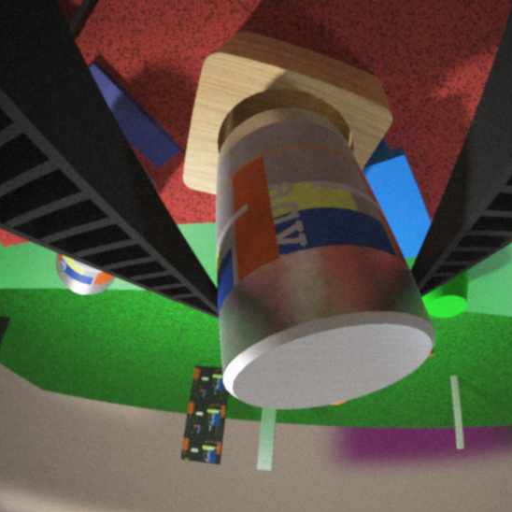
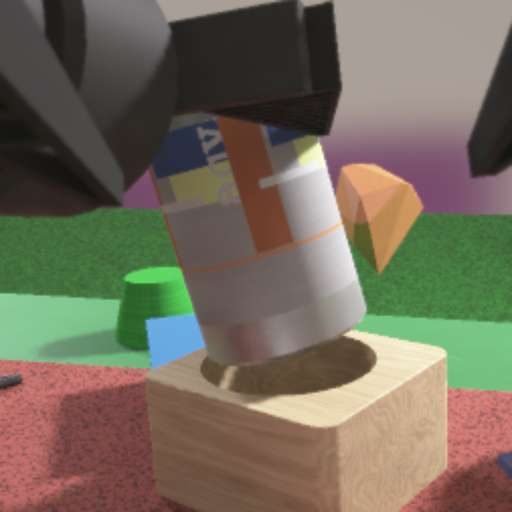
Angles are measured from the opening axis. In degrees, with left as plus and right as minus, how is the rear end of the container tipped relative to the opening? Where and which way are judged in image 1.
-13°

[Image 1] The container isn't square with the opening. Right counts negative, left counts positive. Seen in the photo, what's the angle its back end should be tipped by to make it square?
13°

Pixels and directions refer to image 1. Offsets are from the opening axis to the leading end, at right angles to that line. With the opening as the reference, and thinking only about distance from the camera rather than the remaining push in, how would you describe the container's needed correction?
Closer to the camera

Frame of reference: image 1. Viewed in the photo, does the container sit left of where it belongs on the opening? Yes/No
No

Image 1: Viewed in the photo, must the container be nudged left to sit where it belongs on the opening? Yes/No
Yes
